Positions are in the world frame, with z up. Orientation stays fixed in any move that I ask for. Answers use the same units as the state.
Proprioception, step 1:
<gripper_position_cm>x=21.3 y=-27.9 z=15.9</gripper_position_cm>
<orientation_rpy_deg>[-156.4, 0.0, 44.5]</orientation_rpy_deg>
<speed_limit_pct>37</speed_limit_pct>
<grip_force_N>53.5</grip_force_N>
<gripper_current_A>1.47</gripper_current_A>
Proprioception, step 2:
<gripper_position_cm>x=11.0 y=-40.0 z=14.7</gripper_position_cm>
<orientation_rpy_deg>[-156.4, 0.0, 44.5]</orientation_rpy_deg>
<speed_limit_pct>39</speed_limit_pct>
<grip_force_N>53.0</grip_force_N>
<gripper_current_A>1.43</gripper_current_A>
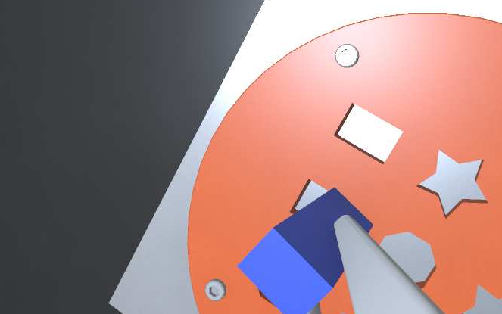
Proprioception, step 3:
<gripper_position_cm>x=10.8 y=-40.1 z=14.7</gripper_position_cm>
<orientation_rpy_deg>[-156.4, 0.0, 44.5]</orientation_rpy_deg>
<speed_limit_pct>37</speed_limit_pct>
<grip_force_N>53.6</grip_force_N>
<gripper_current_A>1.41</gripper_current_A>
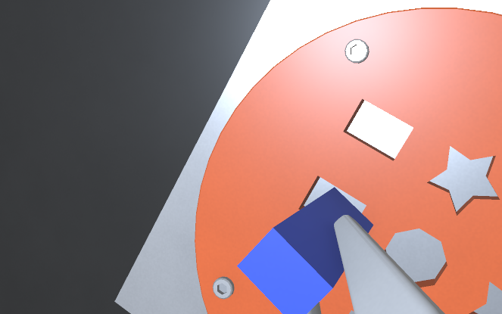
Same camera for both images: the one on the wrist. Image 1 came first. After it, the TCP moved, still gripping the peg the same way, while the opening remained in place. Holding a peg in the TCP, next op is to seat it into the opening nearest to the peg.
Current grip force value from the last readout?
53.6 N
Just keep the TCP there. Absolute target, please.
x=10.8 y=-40.1 z=14.7
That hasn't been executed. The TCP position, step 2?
x=11.0 y=-40.0 z=14.7
